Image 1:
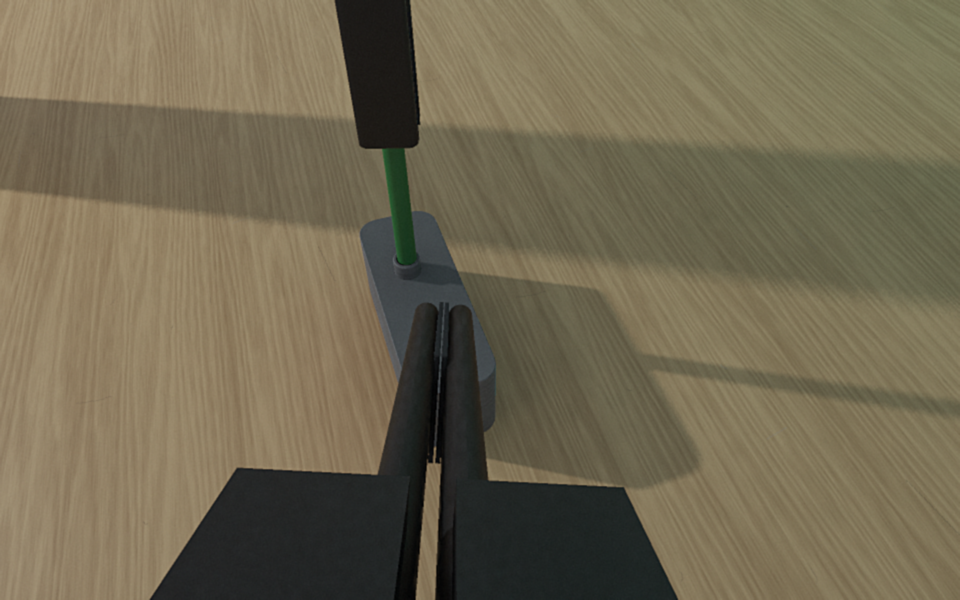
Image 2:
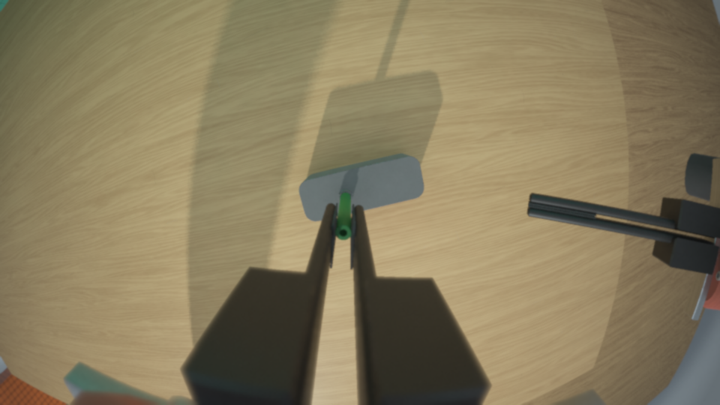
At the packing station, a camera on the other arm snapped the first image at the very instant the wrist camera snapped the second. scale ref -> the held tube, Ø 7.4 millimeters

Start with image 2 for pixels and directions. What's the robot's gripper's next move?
It's lined up and straight, so slide it straight in.

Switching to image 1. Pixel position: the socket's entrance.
(406, 258)

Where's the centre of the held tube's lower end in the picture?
(407, 257)

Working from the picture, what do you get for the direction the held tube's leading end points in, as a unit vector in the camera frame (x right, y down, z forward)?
[0.01, 0.66, 0.75]

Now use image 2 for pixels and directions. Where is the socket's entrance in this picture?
(345, 197)

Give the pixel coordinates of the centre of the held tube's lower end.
(345, 197)

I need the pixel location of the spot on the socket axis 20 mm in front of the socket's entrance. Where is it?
(345, 204)

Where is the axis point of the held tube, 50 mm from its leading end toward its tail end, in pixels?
(344, 216)

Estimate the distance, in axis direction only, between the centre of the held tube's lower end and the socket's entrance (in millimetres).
0.2 mm

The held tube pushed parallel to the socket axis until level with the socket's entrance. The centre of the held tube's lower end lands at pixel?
(345, 197)

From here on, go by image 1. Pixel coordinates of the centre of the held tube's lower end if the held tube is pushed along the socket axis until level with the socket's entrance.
(407, 258)

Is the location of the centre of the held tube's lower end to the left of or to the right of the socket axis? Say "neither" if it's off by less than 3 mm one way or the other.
neither
